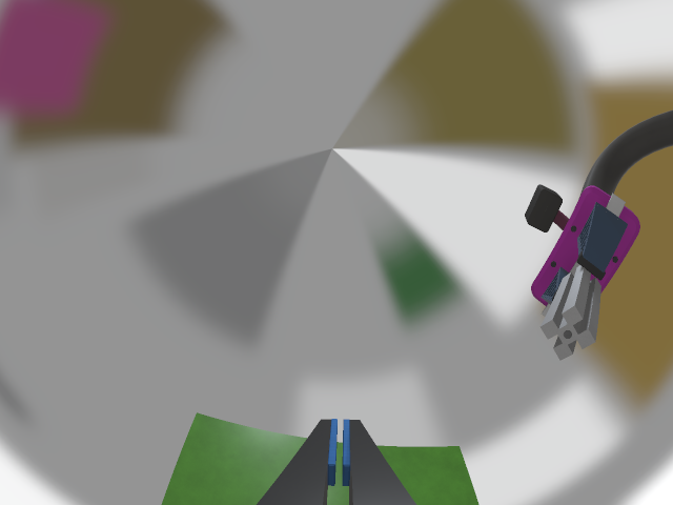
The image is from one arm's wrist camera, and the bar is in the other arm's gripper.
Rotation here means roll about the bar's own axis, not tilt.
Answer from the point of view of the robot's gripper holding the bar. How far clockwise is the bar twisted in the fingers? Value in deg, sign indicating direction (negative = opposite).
-20
